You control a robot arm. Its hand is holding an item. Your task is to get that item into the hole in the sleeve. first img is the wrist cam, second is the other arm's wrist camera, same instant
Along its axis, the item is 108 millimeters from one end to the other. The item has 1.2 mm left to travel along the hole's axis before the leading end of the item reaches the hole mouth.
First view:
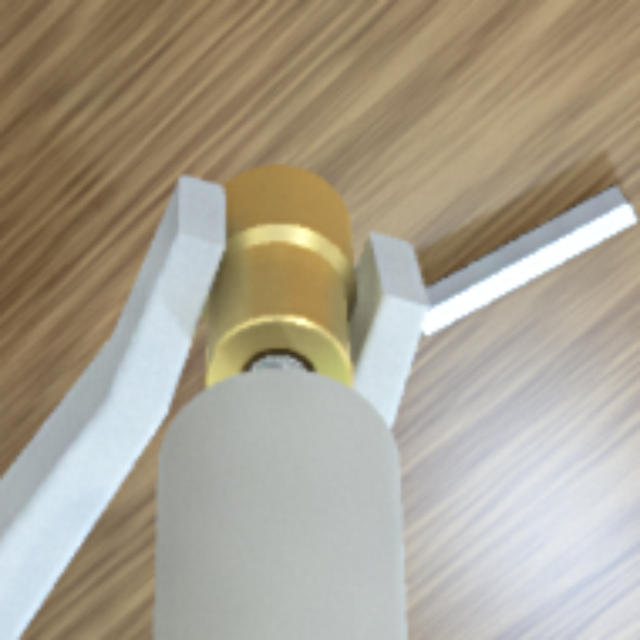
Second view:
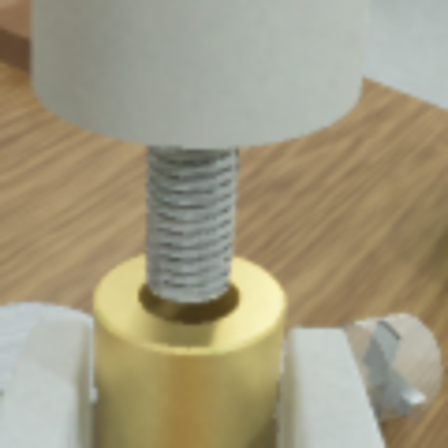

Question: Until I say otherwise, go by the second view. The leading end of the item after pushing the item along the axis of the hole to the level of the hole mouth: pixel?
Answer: (187, 292)

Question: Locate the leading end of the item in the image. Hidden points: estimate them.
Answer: (187, 281)

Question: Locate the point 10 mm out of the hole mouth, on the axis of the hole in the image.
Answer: (193, 195)

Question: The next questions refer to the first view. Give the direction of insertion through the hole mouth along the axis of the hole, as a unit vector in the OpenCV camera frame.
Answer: [0.00, -0.49, 0.87]

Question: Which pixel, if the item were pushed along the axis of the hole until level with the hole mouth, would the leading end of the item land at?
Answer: (277, 377)

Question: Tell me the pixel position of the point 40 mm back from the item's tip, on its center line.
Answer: (279, 590)

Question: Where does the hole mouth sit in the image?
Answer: (278, 381)

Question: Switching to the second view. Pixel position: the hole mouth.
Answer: (189, 295)

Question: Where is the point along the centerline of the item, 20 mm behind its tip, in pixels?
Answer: (196, 66)

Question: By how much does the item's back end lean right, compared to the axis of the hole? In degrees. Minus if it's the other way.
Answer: 0.0

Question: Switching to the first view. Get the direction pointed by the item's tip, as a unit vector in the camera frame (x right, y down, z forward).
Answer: [0.00, -0.49, 0.87]

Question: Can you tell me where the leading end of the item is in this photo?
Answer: (278, 382)

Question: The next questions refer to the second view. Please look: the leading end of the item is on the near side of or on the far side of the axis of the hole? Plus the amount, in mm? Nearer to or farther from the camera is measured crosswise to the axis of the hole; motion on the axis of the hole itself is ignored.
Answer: Far side, 0.5 mm

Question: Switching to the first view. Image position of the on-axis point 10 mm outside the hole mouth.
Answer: (278, 426)

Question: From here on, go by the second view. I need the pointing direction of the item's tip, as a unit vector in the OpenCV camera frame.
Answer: [0.00, 0.78, 0.63]

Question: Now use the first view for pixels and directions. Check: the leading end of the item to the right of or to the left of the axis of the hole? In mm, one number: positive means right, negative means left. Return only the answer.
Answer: 0.0
